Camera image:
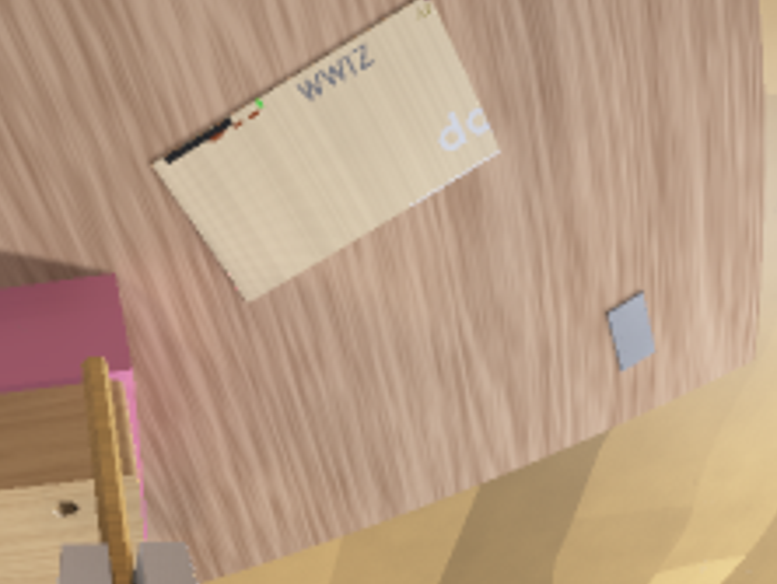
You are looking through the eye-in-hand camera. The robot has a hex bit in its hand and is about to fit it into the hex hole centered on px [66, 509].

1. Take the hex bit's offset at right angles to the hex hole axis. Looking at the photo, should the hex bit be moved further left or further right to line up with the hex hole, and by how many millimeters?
Further left, 8.6 mm

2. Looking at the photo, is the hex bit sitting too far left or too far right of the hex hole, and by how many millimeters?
Too far right, 8.6 mm

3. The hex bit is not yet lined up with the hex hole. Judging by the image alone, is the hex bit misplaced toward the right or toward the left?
Toward the right

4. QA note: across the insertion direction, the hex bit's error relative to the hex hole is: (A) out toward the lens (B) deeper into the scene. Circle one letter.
A

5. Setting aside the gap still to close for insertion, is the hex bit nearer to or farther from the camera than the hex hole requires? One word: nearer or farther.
nearer

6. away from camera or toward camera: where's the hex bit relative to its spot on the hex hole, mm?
toward camera, 53.7 mm

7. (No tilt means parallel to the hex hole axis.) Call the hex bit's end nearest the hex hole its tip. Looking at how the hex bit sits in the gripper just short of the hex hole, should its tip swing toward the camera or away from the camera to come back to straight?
Its tip should swing 7.4° away from the camera.

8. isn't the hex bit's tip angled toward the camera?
yes
